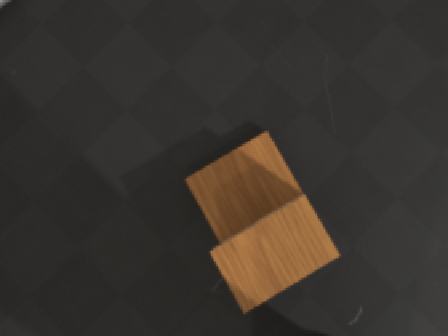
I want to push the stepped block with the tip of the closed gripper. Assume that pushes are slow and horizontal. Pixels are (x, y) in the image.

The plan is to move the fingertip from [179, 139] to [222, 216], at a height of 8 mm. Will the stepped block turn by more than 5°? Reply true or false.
true
